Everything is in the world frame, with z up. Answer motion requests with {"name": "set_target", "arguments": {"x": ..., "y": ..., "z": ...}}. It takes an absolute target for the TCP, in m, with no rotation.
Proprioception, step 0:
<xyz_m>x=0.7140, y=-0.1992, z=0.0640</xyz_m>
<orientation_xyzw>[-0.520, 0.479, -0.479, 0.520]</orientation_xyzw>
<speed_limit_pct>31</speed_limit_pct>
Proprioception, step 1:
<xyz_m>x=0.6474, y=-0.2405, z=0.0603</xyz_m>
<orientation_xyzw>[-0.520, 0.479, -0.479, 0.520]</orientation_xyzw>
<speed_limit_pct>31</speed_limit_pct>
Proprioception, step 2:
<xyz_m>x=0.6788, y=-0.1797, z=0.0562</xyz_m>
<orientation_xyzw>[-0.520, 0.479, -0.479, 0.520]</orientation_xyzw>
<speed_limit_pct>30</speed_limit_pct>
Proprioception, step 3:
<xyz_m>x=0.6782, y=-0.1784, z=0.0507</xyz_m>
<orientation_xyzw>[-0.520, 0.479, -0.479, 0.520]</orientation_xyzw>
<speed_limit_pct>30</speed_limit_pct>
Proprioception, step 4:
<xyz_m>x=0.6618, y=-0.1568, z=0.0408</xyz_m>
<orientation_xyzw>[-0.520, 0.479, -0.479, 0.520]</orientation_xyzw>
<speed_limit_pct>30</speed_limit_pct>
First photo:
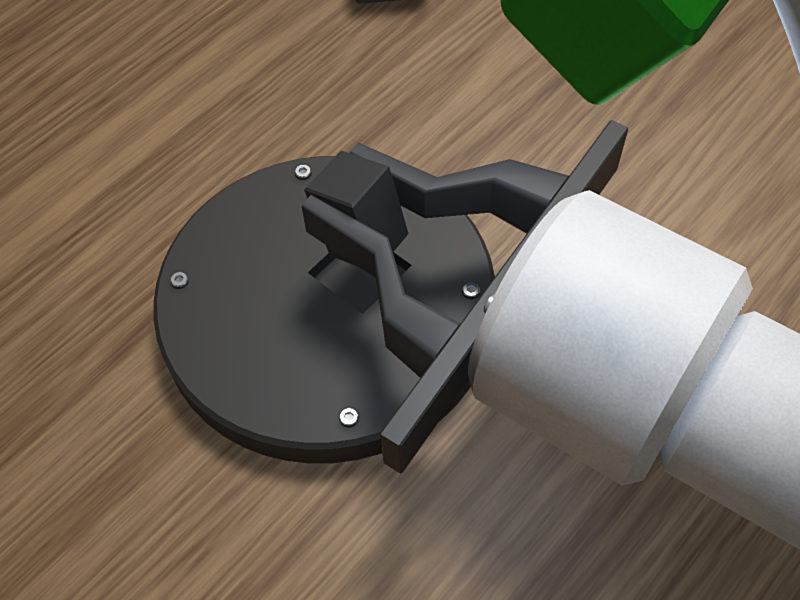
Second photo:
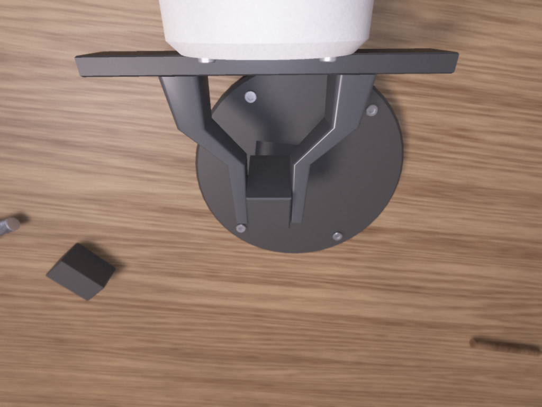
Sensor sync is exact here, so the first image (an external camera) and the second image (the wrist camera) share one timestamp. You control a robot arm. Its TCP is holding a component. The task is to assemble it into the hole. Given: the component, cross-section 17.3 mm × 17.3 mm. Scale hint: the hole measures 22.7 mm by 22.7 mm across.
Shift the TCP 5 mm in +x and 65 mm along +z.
{"name": "set_target", "arguments": {"x": 0.6668, "y": -0.1568, "z": 0.1058}}
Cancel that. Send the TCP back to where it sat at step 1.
{"name": "set_target", "arguments": {"x": 0.6474, "y": -0.2405, "z": 0.0603}}
